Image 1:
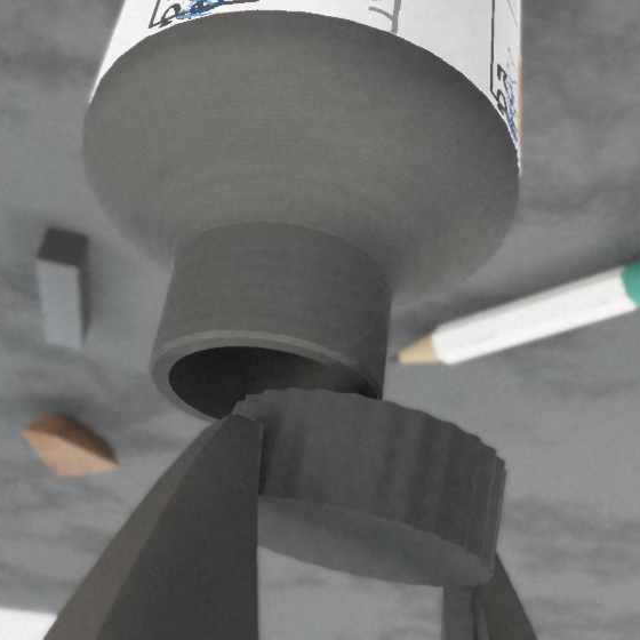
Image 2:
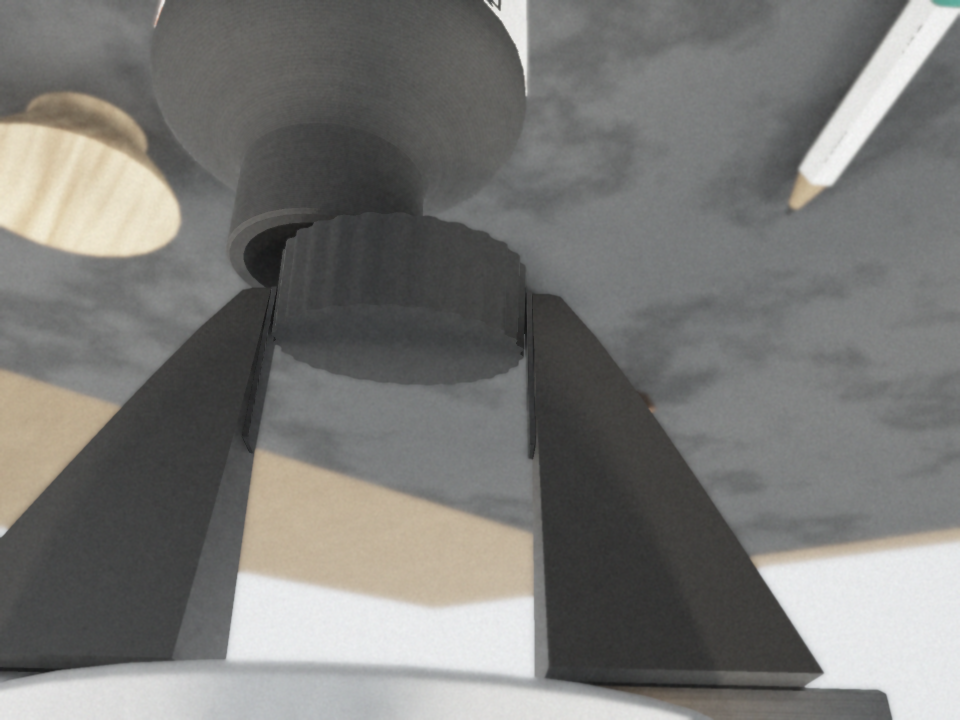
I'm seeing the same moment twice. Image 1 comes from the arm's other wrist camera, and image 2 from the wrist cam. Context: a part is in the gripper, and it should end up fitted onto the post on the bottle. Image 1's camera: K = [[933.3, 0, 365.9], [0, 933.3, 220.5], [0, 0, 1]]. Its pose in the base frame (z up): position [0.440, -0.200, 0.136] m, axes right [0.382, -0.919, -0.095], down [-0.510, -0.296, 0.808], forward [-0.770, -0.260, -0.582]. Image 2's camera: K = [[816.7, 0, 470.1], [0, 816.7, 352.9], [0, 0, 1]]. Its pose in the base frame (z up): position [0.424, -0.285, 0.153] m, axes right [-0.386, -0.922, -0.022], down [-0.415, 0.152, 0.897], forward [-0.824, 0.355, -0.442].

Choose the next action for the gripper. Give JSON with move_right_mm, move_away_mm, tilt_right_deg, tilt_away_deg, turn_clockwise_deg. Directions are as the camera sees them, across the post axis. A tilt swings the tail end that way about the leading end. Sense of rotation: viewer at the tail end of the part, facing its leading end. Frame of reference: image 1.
{"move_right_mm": -13.2, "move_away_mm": -4.0, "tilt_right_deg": 6, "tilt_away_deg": -5, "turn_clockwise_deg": 0}
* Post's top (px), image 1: [264, 392]
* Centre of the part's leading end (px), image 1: [367, 446]
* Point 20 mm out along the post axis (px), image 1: [235, 562]
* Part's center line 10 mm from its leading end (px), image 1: [349, 528]
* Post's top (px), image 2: [323, 268]
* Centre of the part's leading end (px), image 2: [405, 270]
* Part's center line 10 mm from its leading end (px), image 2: [400, 337]
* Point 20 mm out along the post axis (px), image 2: [309, 392]
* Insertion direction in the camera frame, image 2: [0.02, -0.90, 0.44]
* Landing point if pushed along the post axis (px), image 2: [407, 249]
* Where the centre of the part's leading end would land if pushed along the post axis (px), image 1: [370, 420]
